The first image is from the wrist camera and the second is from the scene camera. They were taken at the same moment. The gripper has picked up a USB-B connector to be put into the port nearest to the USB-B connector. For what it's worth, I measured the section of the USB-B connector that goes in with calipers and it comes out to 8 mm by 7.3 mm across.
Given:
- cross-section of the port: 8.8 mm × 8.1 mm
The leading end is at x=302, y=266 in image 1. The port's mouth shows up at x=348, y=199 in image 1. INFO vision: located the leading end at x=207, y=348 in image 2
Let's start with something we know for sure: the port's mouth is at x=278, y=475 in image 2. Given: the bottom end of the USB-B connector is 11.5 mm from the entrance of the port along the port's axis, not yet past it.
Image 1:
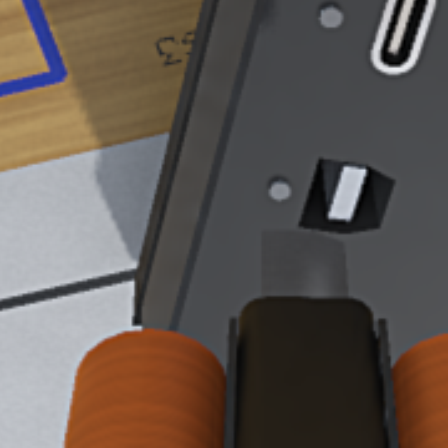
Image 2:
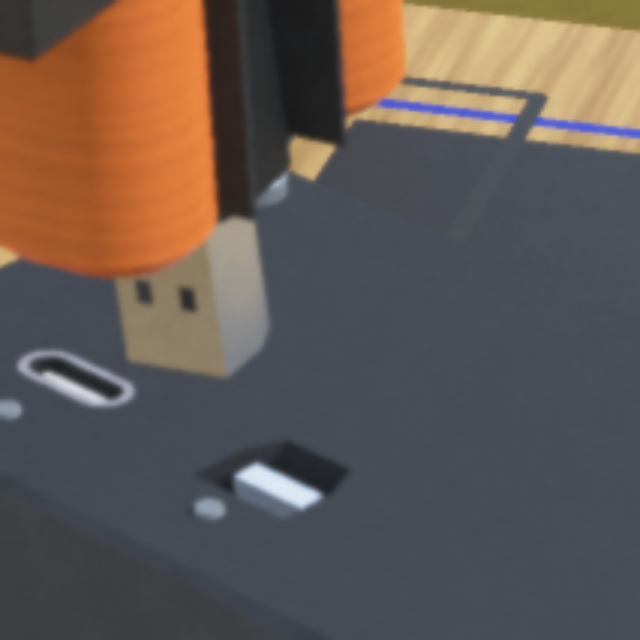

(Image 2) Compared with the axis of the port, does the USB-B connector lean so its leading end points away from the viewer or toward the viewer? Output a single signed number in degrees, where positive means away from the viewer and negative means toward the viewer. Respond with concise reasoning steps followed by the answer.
If it were straight, the USB-B connector would be seen about 62° from end-on
It's seen about 64° from end-on
Its tail end leans 64 - 62 = 2° away from the viewer, so its leading end points toward the viewer
Final answer: -2
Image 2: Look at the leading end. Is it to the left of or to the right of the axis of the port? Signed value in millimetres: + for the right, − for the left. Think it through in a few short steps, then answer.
Leading end at x=207, y=348, port at x=278, y=475
Gap along the axis ≈ 11.5 mm
Pushed straight in, it lands at x=209, y=499
Its miss has a component of 70.0 px to the left
Scale that way ≈ 14.55 px/mm
Offset = 70.0 / 14.55 = 4.8 mm
Final answer: -4.8
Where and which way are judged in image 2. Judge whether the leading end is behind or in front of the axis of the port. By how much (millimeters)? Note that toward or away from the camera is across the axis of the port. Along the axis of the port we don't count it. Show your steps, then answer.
Image 2: leading end at x=207, y=348, port at x=278, y=475
Image 1: leading end at x=302, y=266, port at x=348, y=199
Let g be the gap along the axis, d the offset away from image 2's camera, and s the offset to the right in image 2
s ≈ -4.8 mm
In image 2 it looks 8.5 mm out along the axis: 0.87 g + 0.49 d = 8.5
In image 1 it looks -4.9 mm across the axis (right is positive): 0.91 d + 0.41 s = -4.9
Solving: g = 11.6 mm, d = -3.2 mm
Final answer: 3.2 mm in front
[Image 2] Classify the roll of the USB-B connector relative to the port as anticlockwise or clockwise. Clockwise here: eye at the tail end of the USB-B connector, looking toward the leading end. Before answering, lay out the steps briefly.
Across its leading end, its midline runs from x=158, y=339 to x=256, y=356
Matched to the port, that would run from x=165, y=334 to x=248, y=361
So it's rolled about 12° anticlockwise
Final answer: anticlockwise
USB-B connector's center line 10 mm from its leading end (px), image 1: x=304, y=342
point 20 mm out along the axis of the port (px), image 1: x=370, y=357
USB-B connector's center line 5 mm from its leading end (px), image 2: x=196, y=281
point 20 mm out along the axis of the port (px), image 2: x=276, y=212
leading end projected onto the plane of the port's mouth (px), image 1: x=294, y=181
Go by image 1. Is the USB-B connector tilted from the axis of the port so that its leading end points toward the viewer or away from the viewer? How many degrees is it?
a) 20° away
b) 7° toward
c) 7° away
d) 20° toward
c
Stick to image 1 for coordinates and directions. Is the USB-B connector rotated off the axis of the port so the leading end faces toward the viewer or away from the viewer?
away
